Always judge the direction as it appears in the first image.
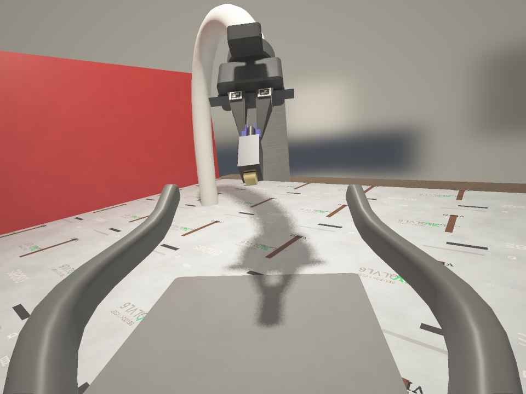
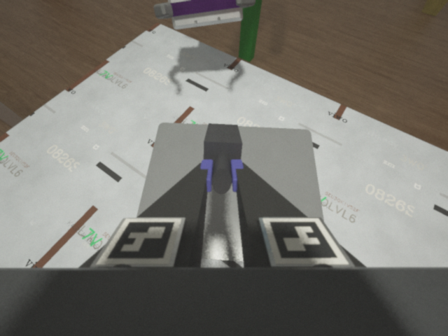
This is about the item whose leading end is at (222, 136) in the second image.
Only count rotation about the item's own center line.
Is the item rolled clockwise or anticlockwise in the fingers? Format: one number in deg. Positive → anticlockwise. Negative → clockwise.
3
